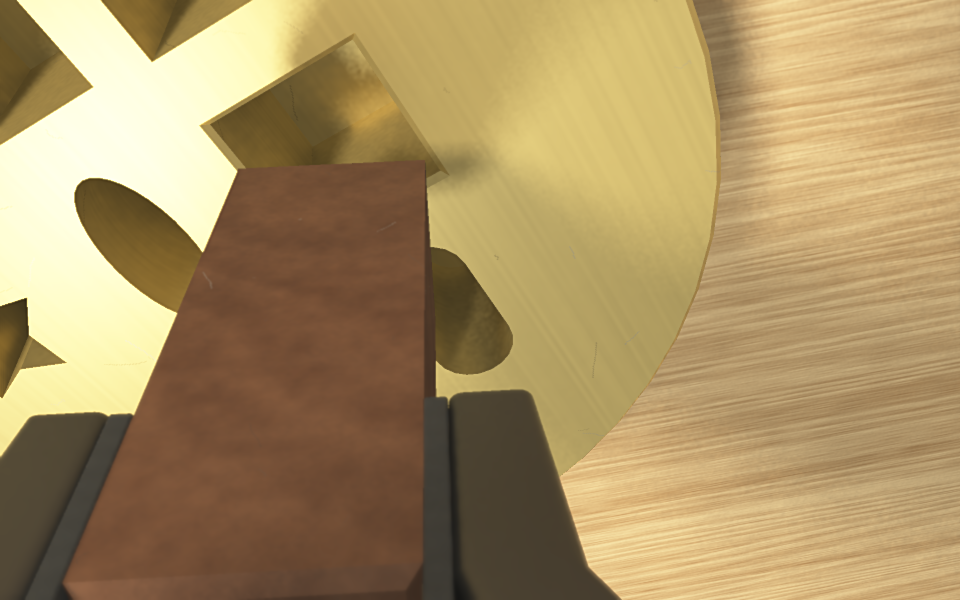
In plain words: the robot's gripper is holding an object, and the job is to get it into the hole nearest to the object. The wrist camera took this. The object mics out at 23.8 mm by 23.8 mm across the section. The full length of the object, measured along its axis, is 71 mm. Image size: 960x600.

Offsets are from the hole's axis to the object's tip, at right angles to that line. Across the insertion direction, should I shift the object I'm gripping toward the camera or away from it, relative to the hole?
I should shift it toward the camera.
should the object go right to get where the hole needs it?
no
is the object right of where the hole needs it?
yes
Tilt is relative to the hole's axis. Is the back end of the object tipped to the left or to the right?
left
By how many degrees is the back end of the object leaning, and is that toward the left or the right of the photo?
4°, toward the left.
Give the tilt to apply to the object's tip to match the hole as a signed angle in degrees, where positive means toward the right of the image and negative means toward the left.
-4°
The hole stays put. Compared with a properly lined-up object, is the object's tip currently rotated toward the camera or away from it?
The tip is rotated 5° away from the camera.
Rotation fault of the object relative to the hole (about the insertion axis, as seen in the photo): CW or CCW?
CW
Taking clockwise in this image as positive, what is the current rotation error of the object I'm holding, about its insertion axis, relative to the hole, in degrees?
+27°
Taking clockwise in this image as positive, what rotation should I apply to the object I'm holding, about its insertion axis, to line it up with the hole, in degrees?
-27°
